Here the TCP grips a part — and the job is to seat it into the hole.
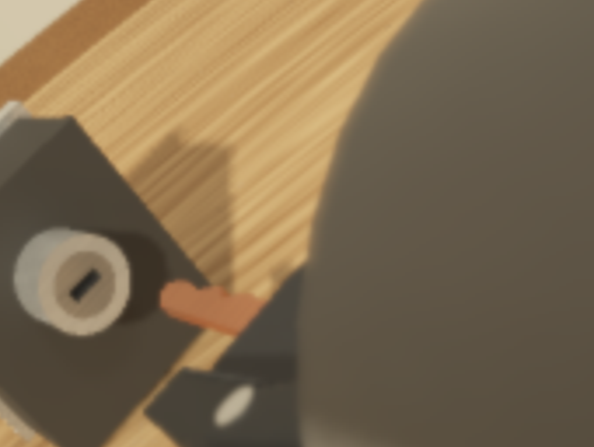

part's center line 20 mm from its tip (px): (236, 313)
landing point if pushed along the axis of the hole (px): (98, 271)
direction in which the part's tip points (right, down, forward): [-0.61, -0.16, 0.78]
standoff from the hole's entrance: 27.0 mm
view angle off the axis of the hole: 25°
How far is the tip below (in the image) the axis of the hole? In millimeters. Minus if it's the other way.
-3.1
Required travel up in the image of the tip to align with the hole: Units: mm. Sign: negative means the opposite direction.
-3.1
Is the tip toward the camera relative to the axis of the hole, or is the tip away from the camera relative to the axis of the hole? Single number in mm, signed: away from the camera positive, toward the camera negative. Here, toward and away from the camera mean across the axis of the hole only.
1.6
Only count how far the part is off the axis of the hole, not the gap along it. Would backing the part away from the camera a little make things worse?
Yes
